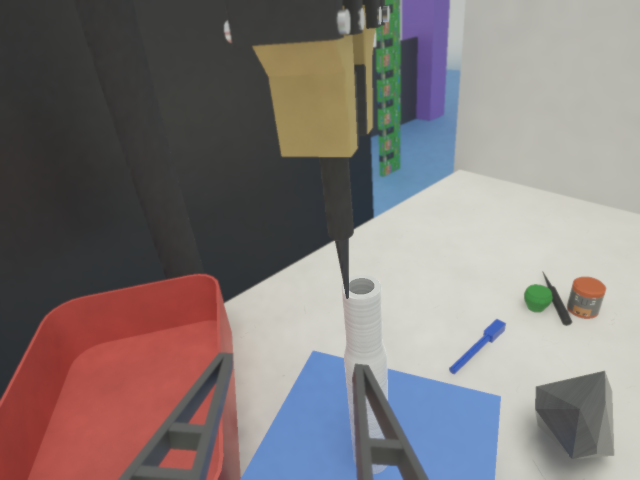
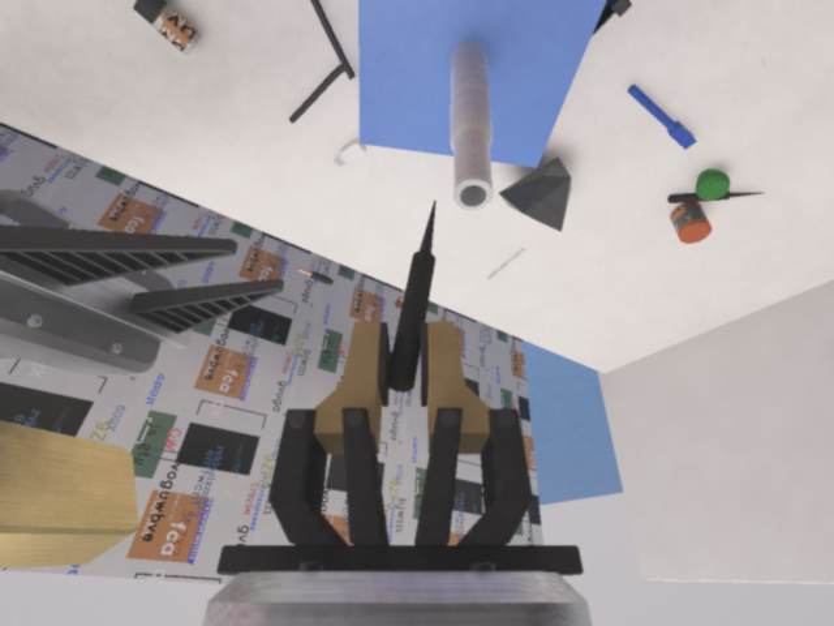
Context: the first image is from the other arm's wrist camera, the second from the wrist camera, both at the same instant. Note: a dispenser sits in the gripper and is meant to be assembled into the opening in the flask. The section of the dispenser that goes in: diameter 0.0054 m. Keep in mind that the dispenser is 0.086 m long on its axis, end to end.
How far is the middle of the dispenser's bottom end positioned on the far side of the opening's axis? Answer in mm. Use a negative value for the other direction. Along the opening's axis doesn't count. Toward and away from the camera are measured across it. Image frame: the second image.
-3.0
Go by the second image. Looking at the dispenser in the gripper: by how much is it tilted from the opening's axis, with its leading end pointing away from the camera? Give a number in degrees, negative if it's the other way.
-1
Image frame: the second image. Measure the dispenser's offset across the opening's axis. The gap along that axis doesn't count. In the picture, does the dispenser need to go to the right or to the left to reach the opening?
It needs to go to the right.
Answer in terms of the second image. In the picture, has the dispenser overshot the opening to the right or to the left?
It has overshot to the left.
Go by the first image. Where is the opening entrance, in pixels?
(361,286)
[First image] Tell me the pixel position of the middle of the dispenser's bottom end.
(347,297)
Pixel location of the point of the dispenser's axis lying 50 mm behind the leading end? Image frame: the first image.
(336,189)
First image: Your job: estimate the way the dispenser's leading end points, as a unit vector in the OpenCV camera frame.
[0.11, 0.79, 0.60]
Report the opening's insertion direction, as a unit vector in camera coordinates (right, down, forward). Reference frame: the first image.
[0.10, 0.85, 0.52]
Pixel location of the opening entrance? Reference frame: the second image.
(473,196)
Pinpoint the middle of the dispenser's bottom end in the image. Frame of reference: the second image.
(435,201)
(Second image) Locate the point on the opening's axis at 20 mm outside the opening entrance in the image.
(474,228)
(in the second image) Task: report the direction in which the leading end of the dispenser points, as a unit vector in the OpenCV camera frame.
[0.15, -0.82, 0.54]
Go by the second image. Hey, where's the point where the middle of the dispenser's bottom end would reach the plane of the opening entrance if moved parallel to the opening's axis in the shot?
(435,191)
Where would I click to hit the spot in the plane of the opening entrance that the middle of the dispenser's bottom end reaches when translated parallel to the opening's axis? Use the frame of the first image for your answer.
(348,310)
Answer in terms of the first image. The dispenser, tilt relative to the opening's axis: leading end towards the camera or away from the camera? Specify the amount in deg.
Away, 6°
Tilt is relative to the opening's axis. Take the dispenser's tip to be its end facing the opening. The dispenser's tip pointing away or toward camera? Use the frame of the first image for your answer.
away
